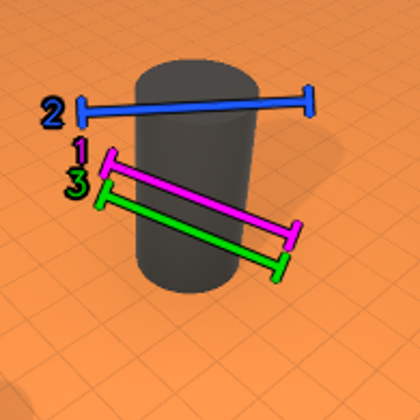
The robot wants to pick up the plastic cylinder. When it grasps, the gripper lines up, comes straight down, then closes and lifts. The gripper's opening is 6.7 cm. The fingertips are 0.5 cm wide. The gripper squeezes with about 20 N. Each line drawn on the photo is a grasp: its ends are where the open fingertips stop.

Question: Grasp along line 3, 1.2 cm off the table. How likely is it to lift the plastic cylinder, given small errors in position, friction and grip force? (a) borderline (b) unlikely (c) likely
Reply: c
